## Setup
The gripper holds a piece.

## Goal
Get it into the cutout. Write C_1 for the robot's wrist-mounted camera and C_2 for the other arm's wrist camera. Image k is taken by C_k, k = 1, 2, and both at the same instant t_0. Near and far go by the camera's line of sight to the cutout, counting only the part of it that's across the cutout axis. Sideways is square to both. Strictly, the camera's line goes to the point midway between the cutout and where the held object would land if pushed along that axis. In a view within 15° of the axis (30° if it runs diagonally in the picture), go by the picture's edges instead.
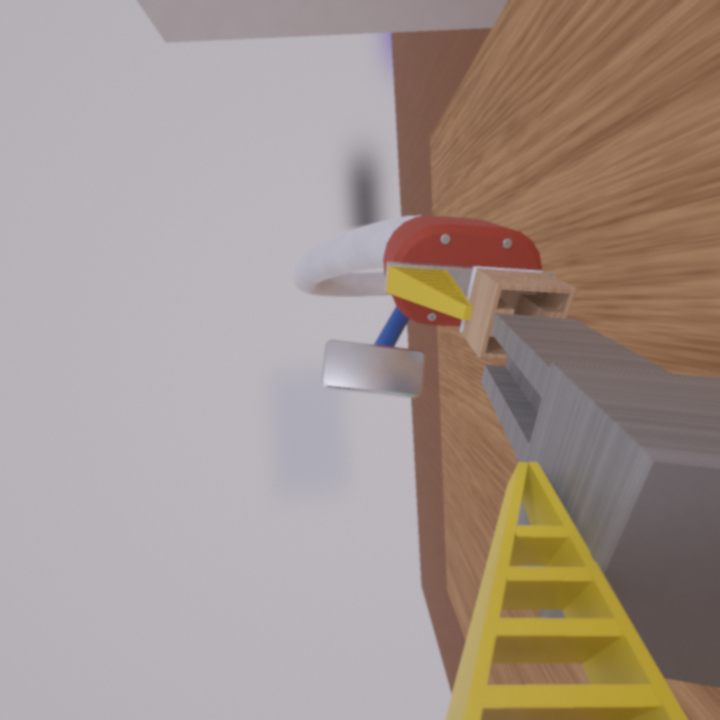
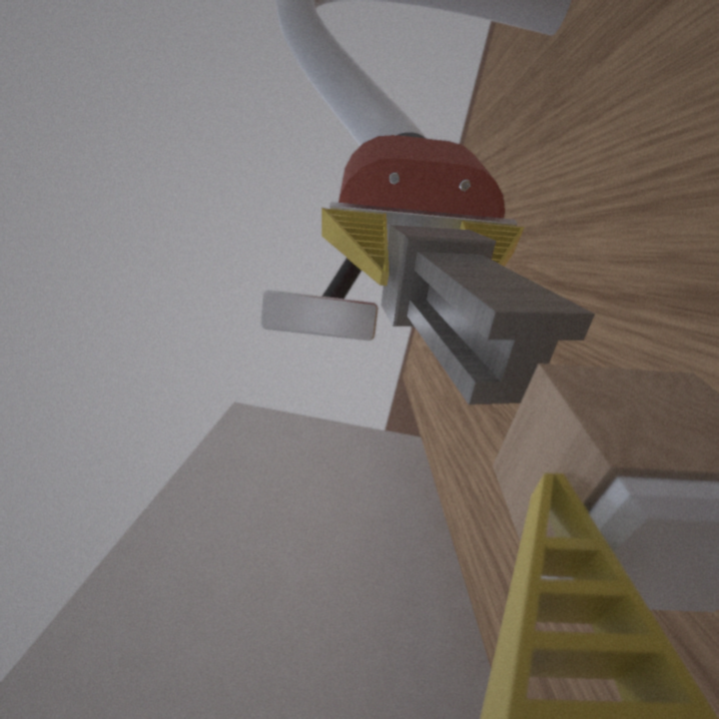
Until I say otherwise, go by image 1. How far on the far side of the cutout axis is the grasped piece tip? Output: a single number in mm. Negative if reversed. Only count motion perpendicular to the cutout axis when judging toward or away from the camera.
-2.8

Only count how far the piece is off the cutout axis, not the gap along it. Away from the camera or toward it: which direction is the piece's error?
Toward the camera.
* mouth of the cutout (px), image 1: (526, 324)
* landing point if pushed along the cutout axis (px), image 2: (559, 407)
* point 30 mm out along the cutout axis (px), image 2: (527, 346)
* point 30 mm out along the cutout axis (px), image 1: (569, 361)
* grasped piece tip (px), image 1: (525, 352)
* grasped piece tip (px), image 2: (529, 361)

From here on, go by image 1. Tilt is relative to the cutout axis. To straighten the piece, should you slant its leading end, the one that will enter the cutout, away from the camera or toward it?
toward
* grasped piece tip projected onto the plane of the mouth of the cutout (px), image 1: (507, 333)
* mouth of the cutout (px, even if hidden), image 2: (581, 423)
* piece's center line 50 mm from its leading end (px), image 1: (601, 432)
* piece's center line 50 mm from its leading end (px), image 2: (451, 293)
